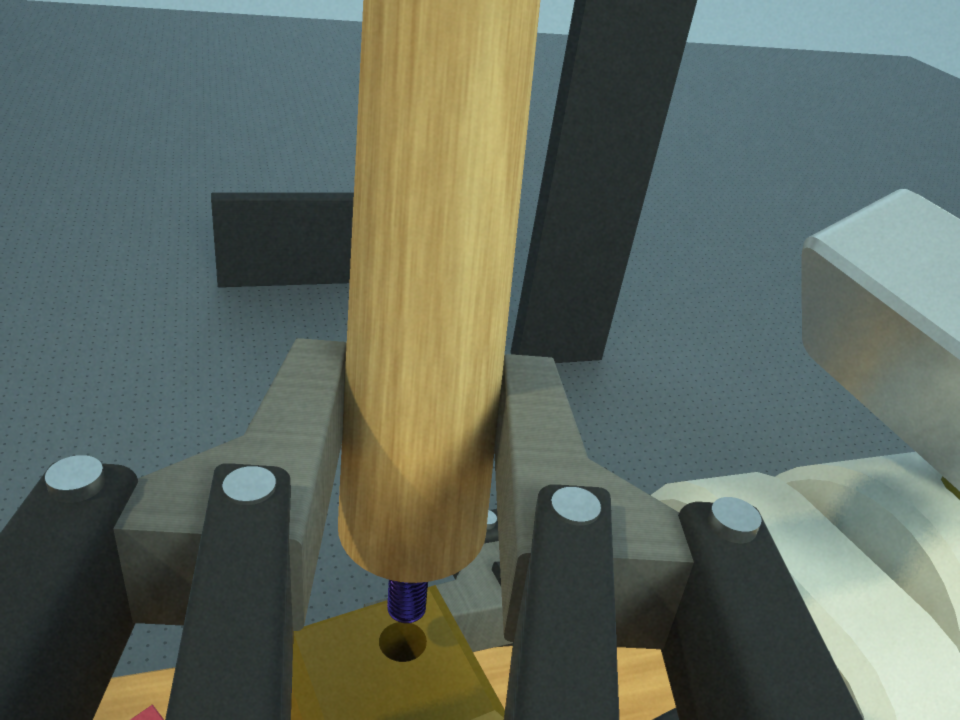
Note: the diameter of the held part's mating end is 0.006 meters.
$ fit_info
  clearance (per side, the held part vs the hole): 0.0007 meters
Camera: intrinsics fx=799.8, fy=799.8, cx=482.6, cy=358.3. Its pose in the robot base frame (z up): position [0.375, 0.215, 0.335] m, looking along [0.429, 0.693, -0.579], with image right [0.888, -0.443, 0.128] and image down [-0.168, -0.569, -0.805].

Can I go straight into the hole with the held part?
Yes. It's lined up and straight, so slide it straight in.
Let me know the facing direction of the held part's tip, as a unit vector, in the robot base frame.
[0.00, -0.05, -1.00]
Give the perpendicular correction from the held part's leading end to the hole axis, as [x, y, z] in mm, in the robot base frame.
[-0.1, 0.2, 0.0]
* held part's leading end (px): (406, 608)
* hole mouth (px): (402, 641)
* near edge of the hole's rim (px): (401, 661)
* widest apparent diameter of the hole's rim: 48 px
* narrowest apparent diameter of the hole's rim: 40 px
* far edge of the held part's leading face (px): (407, 593)
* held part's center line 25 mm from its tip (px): (415, 484)
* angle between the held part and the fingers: 90°
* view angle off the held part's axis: 39°
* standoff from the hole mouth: 8.0 mm
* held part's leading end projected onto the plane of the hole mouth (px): (403, 642)
